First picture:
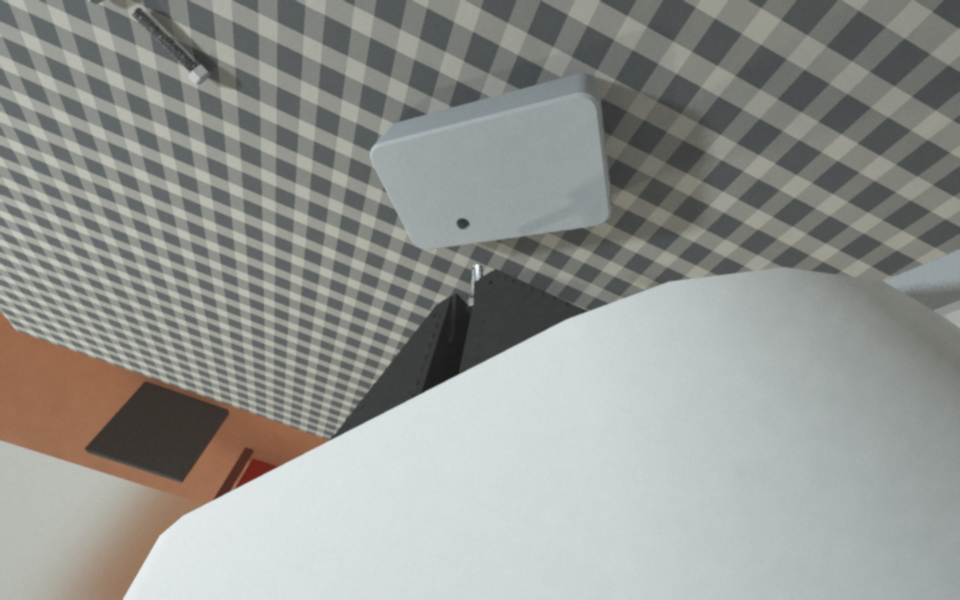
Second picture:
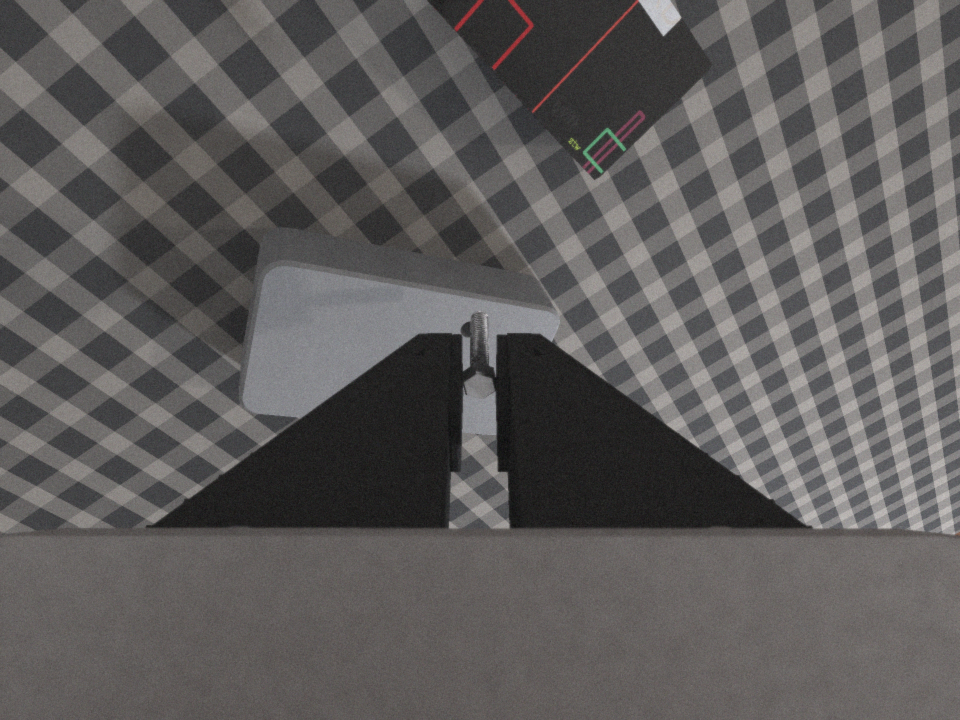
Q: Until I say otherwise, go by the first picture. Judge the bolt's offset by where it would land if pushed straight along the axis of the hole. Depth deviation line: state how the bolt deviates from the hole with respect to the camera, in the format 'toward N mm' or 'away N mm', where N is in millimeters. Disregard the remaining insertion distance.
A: away 5.0 mm
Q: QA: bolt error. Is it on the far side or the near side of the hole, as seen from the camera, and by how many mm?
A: Far side, 5.0 mm
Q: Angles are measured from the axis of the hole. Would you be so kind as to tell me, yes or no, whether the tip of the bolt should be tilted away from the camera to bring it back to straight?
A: No
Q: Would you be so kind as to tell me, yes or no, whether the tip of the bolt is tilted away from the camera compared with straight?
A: Yes
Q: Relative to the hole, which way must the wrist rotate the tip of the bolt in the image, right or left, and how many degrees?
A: Right, 8 degrees
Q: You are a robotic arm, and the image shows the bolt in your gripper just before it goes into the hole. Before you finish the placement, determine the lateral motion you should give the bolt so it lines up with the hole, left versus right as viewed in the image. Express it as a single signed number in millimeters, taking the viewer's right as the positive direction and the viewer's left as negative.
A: -7.4 mm
